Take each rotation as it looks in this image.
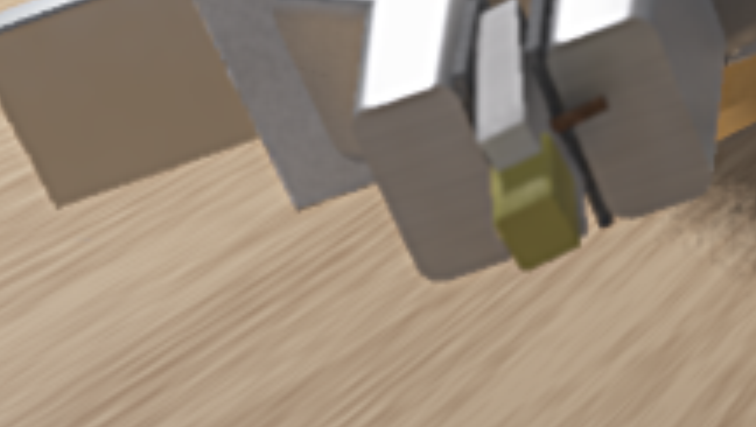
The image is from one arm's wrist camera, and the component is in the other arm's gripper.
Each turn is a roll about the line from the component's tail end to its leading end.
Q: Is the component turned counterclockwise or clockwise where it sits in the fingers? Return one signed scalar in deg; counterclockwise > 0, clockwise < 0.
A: +6
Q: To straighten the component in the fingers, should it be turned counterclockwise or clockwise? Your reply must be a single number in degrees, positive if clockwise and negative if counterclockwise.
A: +6
